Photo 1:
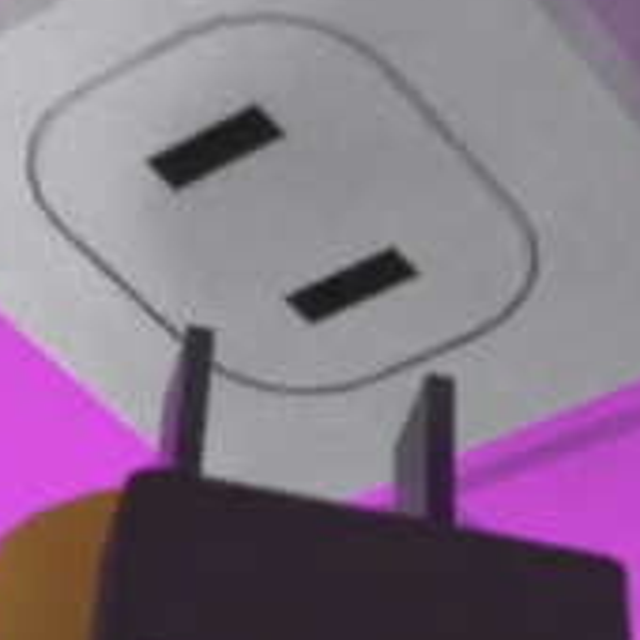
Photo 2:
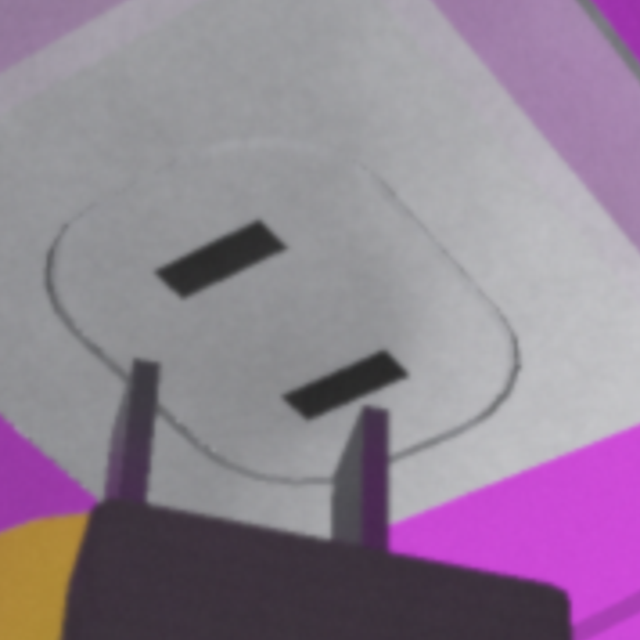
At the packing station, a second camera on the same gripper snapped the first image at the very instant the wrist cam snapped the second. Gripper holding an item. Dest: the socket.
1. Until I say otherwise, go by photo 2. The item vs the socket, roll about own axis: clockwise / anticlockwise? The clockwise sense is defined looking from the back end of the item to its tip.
anticlockwise
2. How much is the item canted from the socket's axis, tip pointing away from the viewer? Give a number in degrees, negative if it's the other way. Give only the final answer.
0
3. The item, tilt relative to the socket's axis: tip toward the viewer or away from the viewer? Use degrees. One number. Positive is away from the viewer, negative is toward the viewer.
0
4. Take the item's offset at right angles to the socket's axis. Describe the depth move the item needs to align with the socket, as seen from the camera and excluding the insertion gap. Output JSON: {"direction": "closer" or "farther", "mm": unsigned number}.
{"direction": "farther", "mm": 2.6}
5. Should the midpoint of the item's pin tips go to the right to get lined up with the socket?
yes
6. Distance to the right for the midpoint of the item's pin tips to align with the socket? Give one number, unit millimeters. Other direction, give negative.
1.7
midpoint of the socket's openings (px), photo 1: (284, 219)
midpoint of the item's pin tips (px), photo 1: (307, 383)
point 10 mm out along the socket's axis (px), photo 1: (275, 354)
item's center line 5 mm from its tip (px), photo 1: (303, 457)
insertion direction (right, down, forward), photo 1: [0.07, -0.69, 0.72]
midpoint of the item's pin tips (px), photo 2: (248, 416)
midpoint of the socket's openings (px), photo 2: (284, 324)
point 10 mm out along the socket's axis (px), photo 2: (278, 454)
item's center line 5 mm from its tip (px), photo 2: (244, 486)
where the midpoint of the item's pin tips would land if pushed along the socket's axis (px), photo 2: (256, 291)
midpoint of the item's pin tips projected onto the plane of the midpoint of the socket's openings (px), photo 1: (314, 254)
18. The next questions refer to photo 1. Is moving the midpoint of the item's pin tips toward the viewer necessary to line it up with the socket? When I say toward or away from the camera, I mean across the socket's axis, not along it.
yes
